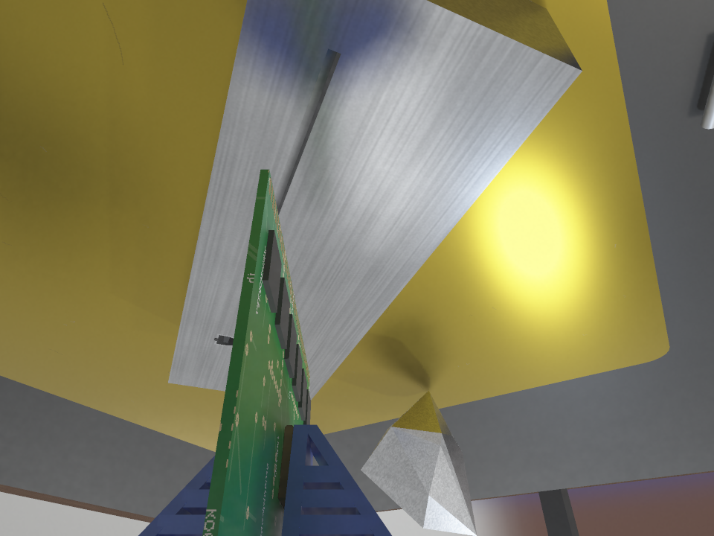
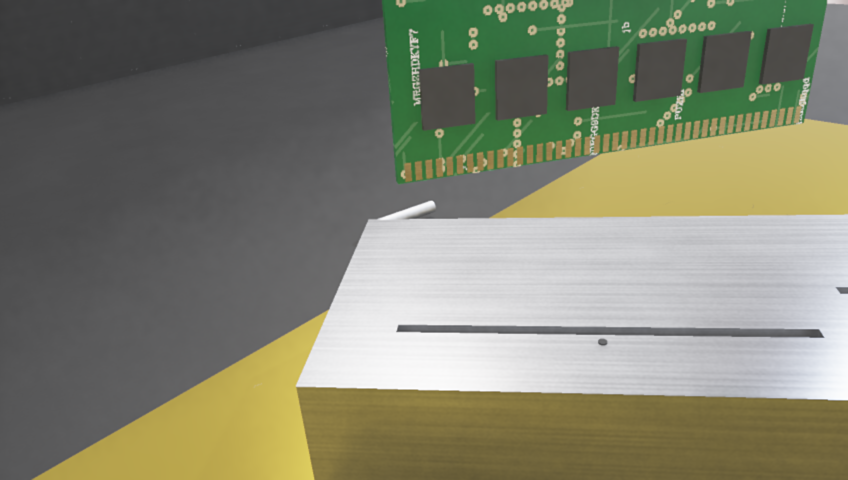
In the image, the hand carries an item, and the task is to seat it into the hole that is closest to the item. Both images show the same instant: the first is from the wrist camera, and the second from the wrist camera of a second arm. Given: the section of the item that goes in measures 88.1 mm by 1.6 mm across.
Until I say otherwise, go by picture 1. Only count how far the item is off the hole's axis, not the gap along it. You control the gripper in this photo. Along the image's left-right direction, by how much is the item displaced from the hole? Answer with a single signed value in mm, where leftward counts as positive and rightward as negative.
-6 mm
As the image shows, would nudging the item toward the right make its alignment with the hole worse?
Yes
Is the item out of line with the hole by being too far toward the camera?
No
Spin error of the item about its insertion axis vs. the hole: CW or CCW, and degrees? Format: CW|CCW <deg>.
CCW 22
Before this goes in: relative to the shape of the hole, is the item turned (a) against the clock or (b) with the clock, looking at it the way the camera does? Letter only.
a
